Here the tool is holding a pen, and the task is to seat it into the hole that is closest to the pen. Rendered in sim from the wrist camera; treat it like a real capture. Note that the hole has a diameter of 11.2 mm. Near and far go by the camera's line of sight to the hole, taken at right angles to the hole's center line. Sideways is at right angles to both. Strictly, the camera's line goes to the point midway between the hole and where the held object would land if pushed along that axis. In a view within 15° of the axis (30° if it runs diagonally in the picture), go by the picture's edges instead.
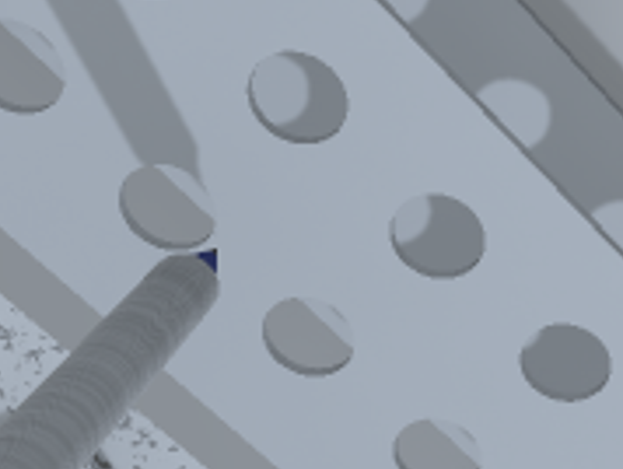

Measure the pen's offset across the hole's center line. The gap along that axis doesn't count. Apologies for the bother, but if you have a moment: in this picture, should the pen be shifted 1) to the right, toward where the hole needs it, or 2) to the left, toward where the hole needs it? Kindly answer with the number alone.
2

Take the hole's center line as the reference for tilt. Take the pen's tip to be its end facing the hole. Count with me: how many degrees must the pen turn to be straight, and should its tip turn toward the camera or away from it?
12 degrees, toward the camera.

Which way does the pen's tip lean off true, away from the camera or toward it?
Away

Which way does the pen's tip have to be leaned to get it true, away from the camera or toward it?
Toward
